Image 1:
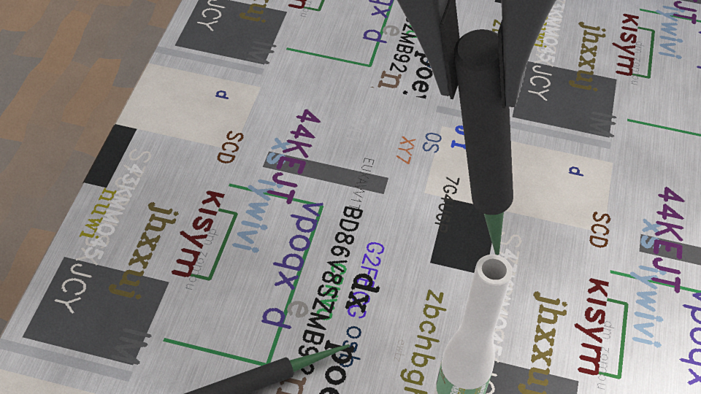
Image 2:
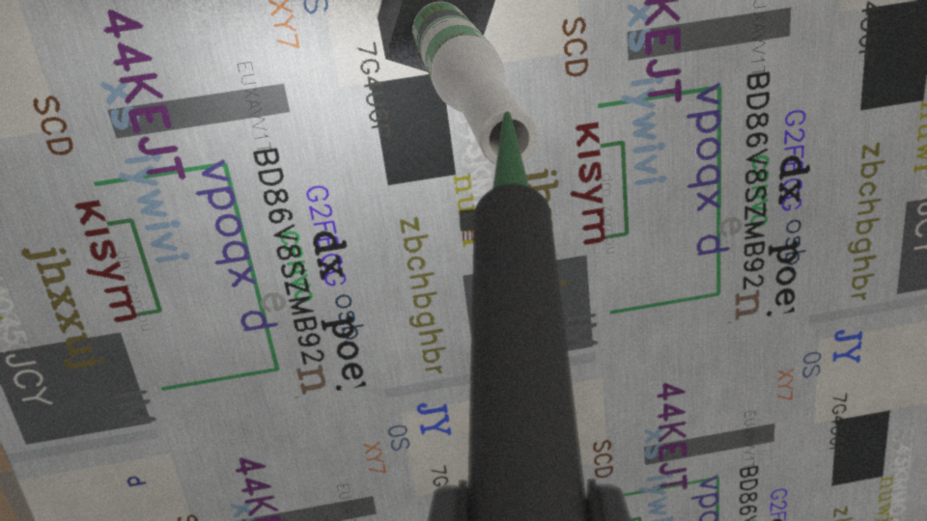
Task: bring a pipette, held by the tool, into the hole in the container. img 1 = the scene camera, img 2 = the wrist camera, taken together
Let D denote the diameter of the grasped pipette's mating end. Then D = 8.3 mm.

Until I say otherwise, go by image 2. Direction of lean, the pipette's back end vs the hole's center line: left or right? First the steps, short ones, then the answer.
Tip at (507, 114)
50 mm back along its center line: (513, 242)
If it were straight, that would be at (559, 189)
The difference has a component of 41.8 px left
At about 5.94 px/mm, that's 41.8 / 5.94 = 7.0 mm
Its back end leans asin(7.0 / 50) = 8° that way, so its tip points right
=> left
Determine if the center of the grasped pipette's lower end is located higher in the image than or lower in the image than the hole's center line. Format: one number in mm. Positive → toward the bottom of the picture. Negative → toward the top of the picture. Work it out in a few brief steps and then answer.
Tip at (507, 114), hole at (509, 139)
Gap along the axis ≈ 1.8 mm
Pushed straight in, it lands at (505, 112)
Its miss has a component of 26.3 px toward the top of the picture
Scale that way ≈ 4.43 px/mm
Offset = 26.3 / 4.43 = 5.9 mm
=> -5.9
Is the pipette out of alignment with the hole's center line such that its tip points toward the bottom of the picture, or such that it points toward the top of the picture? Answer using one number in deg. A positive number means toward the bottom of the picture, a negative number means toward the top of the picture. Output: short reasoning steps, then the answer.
Tip at (507, 114)
50 mm back along its center line: (513, 242)
If it were straight, that would be at (559, 189)
The difference has a component of 53.3 px toward the bottom of the picture
At about 5.65 px/mm, that's 53.3 / 5.65 = 9.4 mm
Its back end leans asin(9.4 / 50) = 11° that way, so its tip points toward the top of the picture
=> -11
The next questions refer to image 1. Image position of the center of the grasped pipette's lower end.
(497, 253)
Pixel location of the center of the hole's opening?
(494, 269)
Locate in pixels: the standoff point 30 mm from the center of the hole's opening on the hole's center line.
(507, 221)
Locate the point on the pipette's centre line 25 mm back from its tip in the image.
(494, 221)
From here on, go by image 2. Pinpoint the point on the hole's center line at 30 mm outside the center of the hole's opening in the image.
(536, 181)
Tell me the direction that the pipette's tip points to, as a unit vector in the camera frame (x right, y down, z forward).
[0.02, -0.57, 0.82]
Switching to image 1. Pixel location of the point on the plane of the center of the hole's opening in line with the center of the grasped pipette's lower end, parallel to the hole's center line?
(496, 255)
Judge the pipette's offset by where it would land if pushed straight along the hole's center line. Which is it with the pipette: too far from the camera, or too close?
Too far from the camera, 6.0 mm.
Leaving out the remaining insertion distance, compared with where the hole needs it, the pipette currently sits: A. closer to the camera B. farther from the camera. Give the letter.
B
